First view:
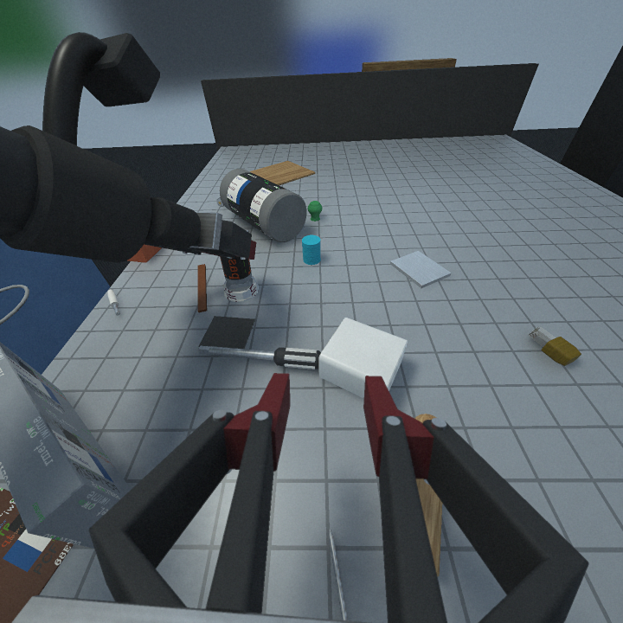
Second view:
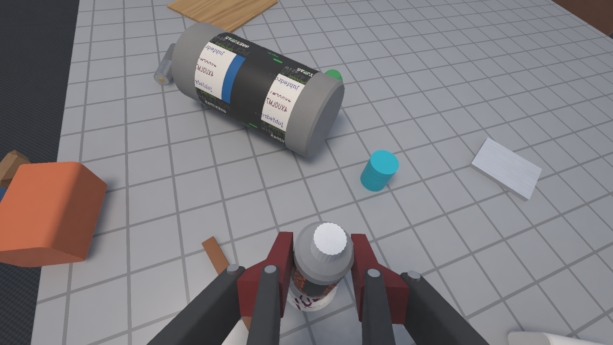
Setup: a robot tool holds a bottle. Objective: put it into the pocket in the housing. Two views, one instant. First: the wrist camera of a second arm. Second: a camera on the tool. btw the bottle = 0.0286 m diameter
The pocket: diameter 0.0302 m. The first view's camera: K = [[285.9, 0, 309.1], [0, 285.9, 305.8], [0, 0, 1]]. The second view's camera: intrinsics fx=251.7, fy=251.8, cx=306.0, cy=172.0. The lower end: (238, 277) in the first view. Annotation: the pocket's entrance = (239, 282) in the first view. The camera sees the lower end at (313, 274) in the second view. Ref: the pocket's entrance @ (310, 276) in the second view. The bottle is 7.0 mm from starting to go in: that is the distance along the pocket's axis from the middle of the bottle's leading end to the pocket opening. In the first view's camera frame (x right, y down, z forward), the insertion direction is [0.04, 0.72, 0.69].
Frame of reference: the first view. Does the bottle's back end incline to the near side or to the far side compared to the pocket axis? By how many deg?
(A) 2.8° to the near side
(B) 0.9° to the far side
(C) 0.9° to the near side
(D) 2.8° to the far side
D
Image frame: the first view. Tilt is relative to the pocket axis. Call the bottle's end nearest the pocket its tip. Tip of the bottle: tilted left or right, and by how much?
Left by 3.1°
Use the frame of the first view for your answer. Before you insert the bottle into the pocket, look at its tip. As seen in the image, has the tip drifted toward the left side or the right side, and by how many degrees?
The left side, 3.1 degrees
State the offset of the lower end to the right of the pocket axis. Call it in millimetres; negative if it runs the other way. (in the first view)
1
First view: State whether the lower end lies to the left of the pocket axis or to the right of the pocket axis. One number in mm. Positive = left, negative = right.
-1
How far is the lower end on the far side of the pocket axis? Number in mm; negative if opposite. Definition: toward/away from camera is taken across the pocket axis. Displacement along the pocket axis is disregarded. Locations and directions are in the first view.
0
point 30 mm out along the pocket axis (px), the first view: (233, 260)
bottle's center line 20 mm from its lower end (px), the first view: (235, 262)
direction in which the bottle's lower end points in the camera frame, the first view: [0.01, 0.76, 0.65]
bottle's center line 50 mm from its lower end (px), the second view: (326, 246)
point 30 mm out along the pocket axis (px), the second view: (316, 266)
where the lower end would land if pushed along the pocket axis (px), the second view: (311, 275)
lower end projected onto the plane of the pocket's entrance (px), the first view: (240, 282)
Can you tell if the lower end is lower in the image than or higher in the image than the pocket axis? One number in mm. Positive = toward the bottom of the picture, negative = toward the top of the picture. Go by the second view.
0
